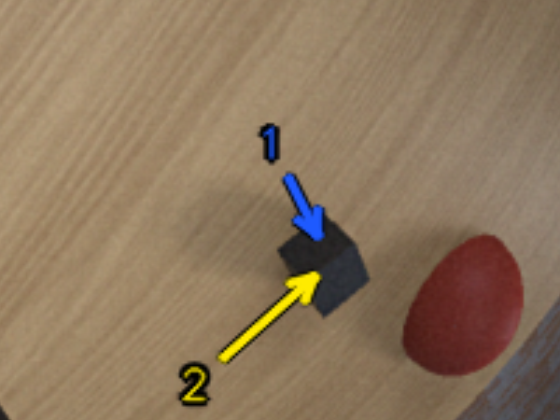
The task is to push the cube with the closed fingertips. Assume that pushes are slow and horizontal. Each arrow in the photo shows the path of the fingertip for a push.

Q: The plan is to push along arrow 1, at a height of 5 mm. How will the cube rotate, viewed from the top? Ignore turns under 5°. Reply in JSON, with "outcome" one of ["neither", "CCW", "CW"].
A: {"outcome": "CW"}

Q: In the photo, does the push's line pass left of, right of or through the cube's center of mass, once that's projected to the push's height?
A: Right of it

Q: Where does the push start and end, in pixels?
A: From (288, 178) to (317, 234)
